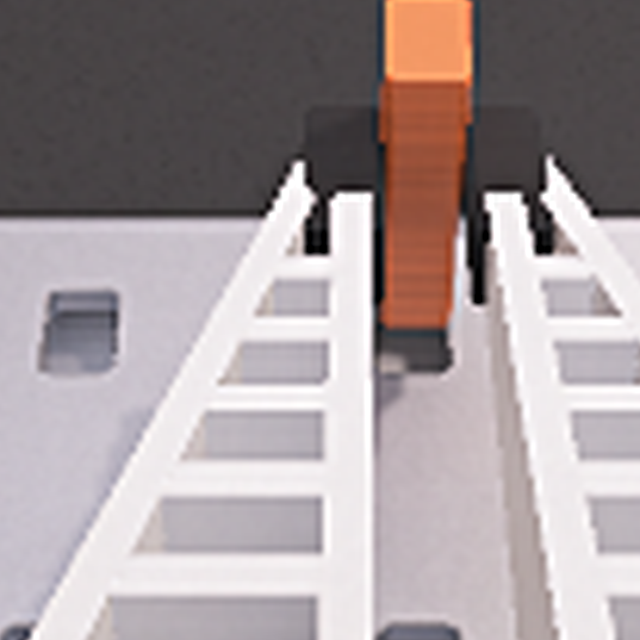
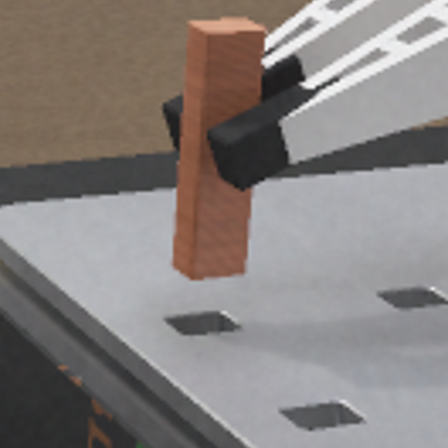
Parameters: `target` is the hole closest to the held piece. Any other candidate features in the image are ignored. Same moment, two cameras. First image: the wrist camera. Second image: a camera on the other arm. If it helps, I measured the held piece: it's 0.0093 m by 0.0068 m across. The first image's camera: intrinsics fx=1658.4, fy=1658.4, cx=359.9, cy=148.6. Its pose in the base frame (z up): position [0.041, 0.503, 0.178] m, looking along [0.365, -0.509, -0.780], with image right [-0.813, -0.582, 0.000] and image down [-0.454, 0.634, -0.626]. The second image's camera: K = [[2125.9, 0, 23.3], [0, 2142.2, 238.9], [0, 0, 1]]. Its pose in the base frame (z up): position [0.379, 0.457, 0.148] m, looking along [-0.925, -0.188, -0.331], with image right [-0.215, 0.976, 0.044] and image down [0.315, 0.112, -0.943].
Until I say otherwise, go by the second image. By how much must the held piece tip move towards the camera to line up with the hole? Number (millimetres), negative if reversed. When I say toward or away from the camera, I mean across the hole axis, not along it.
0
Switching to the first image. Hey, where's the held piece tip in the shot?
[415, 286]
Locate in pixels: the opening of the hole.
[411, 330]
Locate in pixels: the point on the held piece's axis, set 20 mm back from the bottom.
[421, 159]
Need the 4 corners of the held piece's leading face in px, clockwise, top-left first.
[380, 247], [448, 247], [452, 327], [381, 326]
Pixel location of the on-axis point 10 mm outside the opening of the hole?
[414, 274]
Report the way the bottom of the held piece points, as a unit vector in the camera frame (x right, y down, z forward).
[0.00, 0.63, 0.78]
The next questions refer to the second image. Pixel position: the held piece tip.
[208, 269]
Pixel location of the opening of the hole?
[203, 323]
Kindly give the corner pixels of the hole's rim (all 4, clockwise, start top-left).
[162, 317], [221, 310], [245, 328], [185, 336]
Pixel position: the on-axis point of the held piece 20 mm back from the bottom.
[218, 136]
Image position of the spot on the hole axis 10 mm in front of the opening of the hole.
[208, 258]
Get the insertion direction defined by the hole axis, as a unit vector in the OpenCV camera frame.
[-0.04, 0.94, 0.33]
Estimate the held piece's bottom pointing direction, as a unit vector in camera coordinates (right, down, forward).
[-0.04, 0.94, 0.33]
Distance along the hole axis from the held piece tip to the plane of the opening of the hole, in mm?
8 mm
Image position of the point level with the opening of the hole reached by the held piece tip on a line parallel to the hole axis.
[204, 322]
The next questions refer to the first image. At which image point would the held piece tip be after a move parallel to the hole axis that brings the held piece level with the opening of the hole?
[413, 331]
